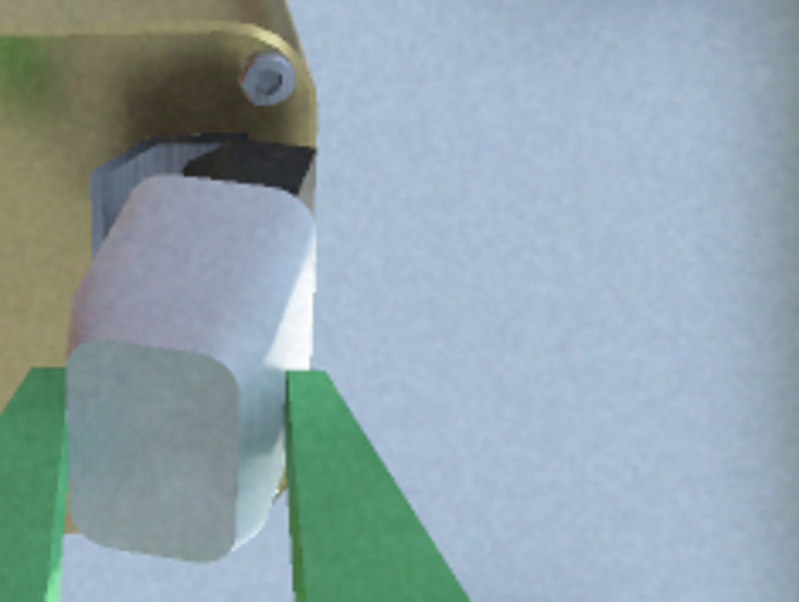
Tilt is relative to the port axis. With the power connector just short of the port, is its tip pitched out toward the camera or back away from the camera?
Back away from the camera
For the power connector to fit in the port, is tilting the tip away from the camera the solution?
No
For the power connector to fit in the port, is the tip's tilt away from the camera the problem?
Yes
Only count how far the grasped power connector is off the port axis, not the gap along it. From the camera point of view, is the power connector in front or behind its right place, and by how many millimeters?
In front, 1.3 mm
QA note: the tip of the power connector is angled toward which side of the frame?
Right
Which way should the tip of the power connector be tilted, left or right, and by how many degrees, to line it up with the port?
Left, 19 degrees
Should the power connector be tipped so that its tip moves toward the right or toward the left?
Its tip should move toward the left.
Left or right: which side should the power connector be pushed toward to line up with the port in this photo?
left
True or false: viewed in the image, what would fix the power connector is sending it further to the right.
False
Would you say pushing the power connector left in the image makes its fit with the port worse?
No
